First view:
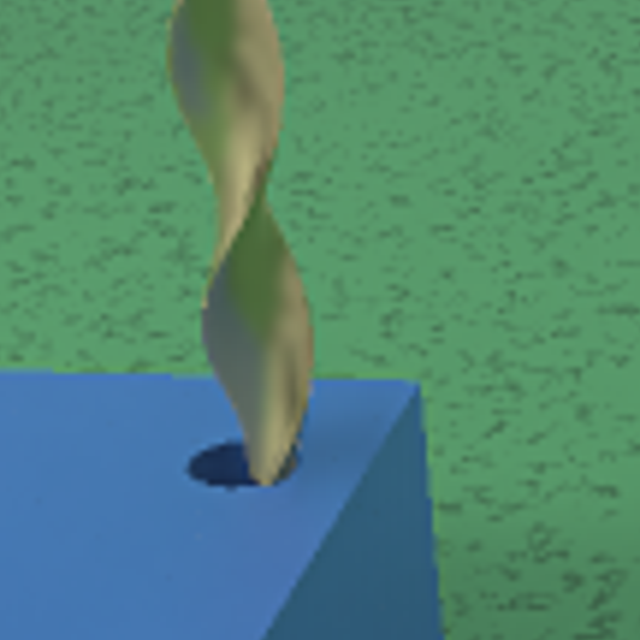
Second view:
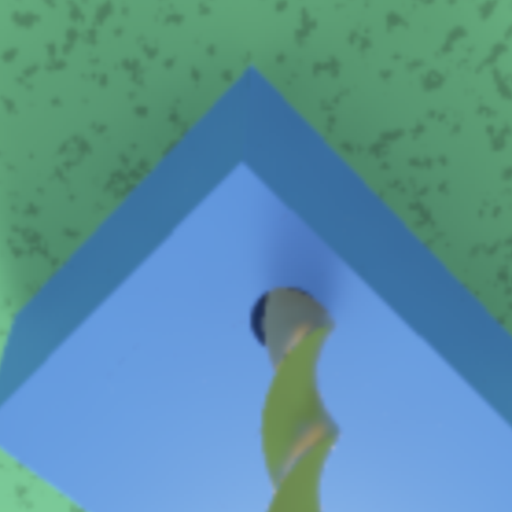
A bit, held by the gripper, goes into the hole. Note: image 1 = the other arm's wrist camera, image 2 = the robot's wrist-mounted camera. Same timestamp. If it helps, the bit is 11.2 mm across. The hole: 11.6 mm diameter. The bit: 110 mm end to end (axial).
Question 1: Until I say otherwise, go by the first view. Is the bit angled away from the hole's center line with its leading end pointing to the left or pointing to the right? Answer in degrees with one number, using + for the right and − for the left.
0

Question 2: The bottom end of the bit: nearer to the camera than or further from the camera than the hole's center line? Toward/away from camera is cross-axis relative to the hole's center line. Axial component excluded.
Nearer

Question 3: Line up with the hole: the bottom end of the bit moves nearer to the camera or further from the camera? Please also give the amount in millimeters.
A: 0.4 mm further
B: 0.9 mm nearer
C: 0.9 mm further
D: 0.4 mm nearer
C

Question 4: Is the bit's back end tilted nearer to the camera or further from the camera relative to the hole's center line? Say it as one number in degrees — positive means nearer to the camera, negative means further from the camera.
1
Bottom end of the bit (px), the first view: (272, 461)
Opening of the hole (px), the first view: (243, 463)
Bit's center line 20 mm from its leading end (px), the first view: (250, 282)
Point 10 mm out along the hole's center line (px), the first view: (232, 374)
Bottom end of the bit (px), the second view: (300, 308)
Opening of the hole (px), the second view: (287, 321)
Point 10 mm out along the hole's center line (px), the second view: (286, 355)
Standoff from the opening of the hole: 0.3 mm
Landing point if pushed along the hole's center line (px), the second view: (300, 307)
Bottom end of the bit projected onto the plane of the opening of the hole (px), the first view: (272, 463)

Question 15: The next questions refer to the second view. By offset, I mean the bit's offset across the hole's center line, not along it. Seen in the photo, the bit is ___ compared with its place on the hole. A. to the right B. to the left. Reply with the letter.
A

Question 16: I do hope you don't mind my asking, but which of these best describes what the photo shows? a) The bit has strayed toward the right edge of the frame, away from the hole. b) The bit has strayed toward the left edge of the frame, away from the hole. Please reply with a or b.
a
